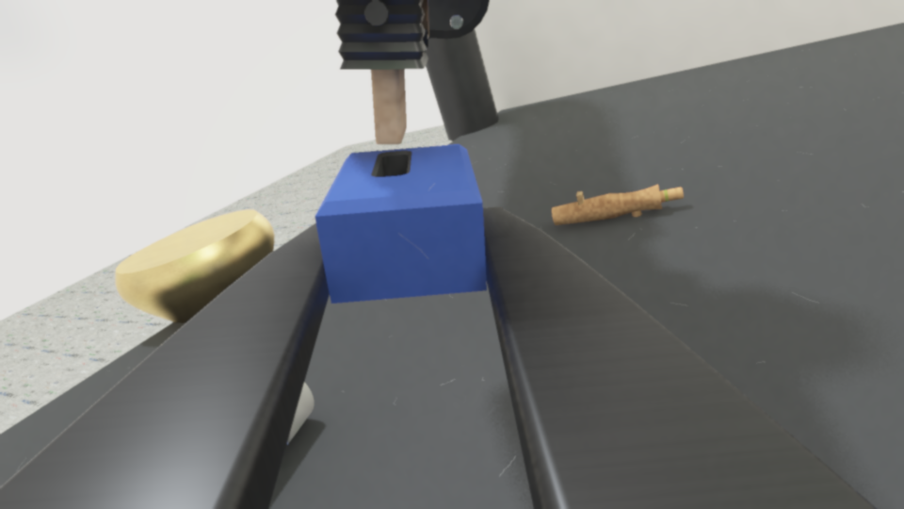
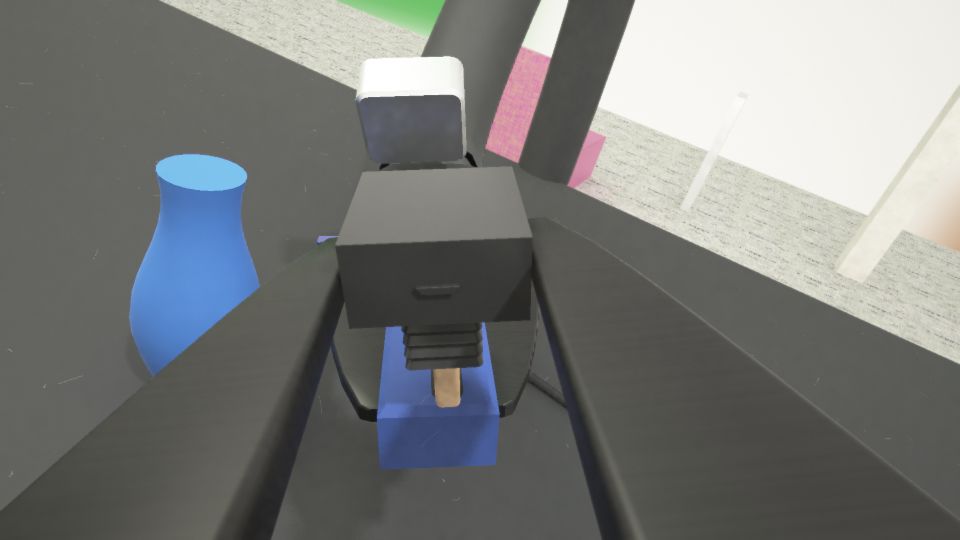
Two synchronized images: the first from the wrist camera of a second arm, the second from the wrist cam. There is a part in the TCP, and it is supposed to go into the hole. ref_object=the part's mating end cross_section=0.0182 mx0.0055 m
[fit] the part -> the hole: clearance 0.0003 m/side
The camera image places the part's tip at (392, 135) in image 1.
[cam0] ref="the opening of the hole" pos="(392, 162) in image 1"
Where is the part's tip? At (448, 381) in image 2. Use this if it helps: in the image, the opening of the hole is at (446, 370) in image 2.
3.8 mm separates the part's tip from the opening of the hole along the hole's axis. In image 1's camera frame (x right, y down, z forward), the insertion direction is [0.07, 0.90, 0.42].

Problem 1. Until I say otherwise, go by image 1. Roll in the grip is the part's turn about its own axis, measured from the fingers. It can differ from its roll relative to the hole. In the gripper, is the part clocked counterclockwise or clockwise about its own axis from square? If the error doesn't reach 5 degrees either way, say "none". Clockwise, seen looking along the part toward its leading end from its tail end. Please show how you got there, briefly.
Across its leading end, its midline runs from (380, 136) to (404, 135)
Square in the fingers, that would run from (380, 136) to (404, 135)
So it's rolled about 0°
Answer: none
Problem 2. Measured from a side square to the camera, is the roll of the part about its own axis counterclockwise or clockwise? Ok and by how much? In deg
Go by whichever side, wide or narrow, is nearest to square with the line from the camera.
clockwise, 6 degrees
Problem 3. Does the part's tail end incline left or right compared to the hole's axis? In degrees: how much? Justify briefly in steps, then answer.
Leading end at (392, 135)
20 mm back along its center line: (387, 37)
If it were straight, that would be at (380, 37)
The difference has a component of 6.3 px right
At about 4.92 px/mm, that's 6.3 / 4.92 = 1.3 mm
Its tail end leans asin(1.3 / 20) = 4° that way, so its leading end points left
Answer: right, 4 degrees
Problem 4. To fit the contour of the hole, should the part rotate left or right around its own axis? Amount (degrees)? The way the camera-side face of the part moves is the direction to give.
right, 2 degrees
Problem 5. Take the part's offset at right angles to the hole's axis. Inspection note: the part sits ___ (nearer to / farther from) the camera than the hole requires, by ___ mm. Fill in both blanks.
Farther from, 8.3 mm
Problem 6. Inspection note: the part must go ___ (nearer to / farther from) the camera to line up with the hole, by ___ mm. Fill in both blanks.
Nearer to, 8.3 mm
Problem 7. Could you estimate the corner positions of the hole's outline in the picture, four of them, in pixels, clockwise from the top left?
(381, 152), (408, 150), (405, 174), (374, 176)
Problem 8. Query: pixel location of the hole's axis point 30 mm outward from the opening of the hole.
(373, 3)
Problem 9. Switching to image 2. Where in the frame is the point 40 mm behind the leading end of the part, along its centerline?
(438, 228)
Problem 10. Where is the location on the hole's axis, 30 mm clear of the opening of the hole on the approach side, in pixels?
(447, 267)
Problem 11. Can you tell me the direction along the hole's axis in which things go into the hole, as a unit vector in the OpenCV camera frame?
[-0.04, 0.87, 0.49]
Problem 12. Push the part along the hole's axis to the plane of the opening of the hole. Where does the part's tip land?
(448, 393)
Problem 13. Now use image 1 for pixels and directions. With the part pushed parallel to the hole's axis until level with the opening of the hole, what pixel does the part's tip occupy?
(394, 153)
